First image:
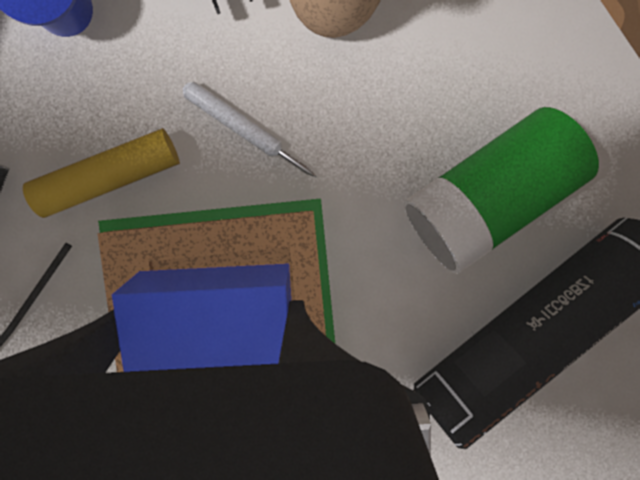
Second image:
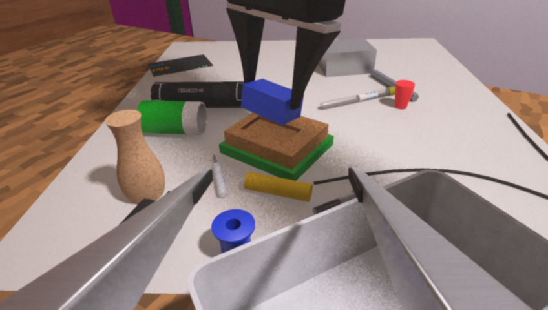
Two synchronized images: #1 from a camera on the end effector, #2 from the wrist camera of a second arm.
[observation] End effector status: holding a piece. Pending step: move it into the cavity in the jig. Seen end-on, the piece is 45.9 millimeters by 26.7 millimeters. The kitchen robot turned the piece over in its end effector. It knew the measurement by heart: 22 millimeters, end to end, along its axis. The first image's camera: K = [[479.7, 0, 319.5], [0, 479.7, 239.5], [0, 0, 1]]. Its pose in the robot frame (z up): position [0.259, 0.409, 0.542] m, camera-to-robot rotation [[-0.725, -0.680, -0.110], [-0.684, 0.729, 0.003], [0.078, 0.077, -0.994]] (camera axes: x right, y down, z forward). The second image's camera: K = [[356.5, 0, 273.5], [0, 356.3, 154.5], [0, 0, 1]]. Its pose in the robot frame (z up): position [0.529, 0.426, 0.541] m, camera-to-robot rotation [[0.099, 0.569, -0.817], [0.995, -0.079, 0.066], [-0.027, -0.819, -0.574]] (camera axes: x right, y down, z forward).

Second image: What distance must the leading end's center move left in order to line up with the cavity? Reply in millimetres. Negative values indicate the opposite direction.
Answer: 0.4
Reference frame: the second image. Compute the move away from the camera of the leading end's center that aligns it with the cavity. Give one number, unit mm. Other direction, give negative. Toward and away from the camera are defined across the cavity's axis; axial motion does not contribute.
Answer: -0.5
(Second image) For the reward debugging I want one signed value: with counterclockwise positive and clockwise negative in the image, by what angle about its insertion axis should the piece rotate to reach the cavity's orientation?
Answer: 2.6°
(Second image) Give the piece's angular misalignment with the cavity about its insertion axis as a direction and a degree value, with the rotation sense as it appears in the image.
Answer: clockwise 2.6 deg
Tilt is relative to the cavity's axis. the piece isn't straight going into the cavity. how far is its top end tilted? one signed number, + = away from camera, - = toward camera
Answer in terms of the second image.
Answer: +4.3°
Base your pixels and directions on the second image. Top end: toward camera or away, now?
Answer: away
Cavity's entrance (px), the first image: (224, 295)
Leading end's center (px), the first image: (218, 308)
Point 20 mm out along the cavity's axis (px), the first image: (217, 308)
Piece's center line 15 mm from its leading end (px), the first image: (208, 327)
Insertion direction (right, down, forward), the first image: [-0.08, -0.08, 0.99]
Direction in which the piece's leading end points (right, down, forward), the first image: [-0.02, -0.23, 0.97]
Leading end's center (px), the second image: (270, 112)
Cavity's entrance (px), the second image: (270, 128)
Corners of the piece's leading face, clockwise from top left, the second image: (240, 107), (260, 100), (300, 117), (282, 125)
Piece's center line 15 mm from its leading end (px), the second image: (272, 96)
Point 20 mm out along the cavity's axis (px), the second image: (269, 109)
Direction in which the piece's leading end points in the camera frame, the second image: [-0.12, 0.86, 0.50]
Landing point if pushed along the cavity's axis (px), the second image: (271, 128)
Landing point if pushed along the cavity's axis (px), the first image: (224, 297)
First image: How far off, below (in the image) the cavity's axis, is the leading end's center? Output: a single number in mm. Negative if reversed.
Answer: 0.7
